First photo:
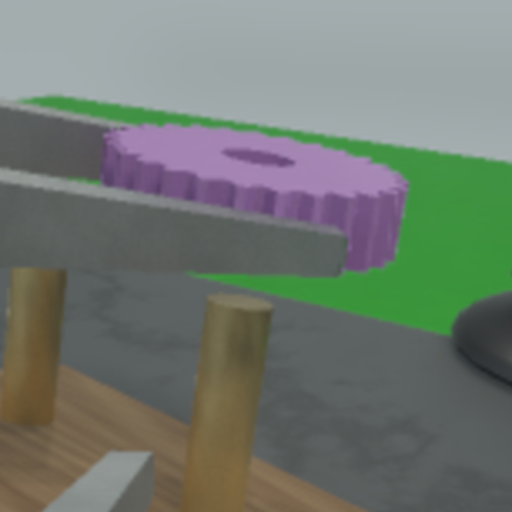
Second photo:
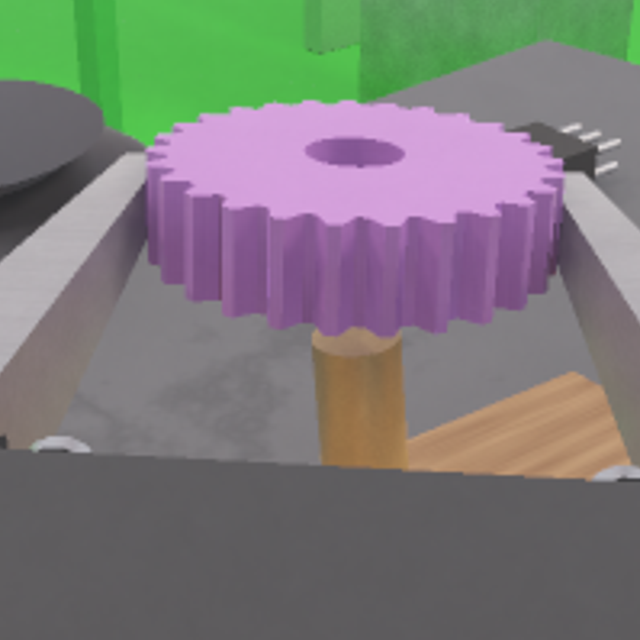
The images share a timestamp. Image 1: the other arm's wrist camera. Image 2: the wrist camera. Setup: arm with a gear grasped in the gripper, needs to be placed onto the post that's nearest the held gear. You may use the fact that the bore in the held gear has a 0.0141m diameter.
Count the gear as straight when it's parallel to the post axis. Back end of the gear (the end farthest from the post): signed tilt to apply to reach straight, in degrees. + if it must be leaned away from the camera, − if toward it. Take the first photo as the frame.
6°
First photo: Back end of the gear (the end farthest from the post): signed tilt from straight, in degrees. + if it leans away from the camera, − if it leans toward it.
-6°
